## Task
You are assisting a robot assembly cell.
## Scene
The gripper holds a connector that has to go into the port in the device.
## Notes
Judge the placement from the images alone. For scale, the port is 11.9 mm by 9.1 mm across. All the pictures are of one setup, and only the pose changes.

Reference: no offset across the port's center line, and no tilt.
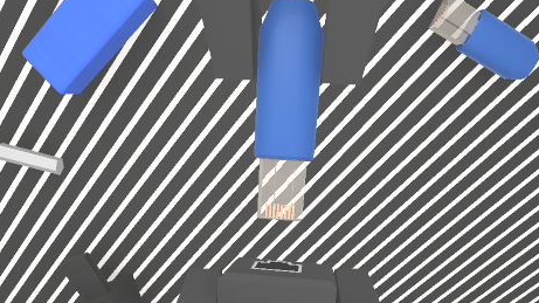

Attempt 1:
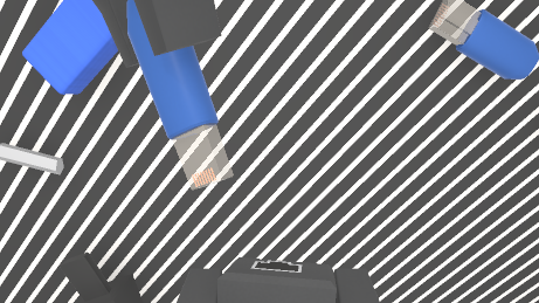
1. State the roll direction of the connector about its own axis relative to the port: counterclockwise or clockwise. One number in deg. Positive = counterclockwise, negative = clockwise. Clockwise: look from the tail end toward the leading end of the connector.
-19

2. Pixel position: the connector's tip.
[212, 183]

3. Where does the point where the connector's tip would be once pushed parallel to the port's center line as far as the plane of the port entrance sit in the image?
[212, 252]

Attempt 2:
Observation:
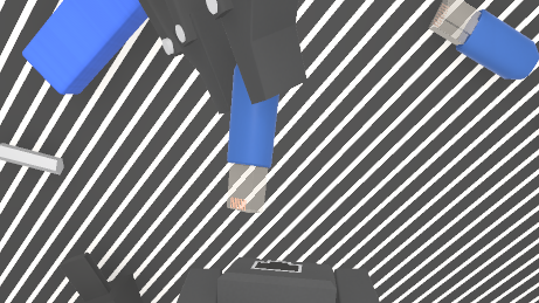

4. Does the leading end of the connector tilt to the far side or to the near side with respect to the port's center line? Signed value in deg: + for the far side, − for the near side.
0

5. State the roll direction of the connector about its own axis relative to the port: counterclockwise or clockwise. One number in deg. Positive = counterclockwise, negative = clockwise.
-36

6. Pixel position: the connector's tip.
[244, 210]

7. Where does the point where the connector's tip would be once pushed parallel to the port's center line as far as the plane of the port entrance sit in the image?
[243, 244]

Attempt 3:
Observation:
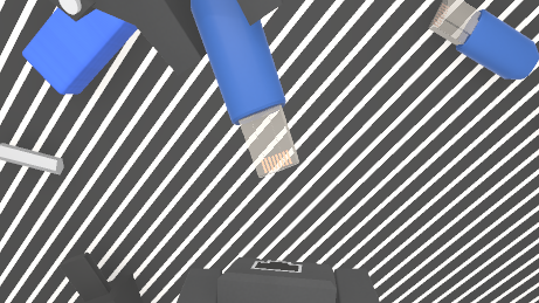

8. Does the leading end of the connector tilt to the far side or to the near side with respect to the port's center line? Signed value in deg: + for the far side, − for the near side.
-1

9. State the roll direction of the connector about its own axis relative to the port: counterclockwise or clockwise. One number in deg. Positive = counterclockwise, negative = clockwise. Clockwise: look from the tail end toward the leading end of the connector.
8

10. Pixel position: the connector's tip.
[278, 170]

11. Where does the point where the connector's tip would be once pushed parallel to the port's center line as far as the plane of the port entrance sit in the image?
[273, 261]

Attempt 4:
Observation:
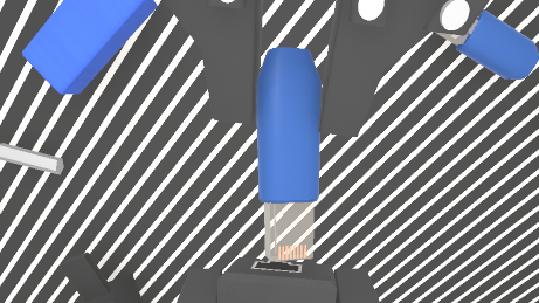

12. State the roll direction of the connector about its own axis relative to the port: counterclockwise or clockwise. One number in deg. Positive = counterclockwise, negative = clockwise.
21

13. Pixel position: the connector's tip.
[288, 257]

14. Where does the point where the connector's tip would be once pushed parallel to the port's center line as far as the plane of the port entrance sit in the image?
[288, 269]
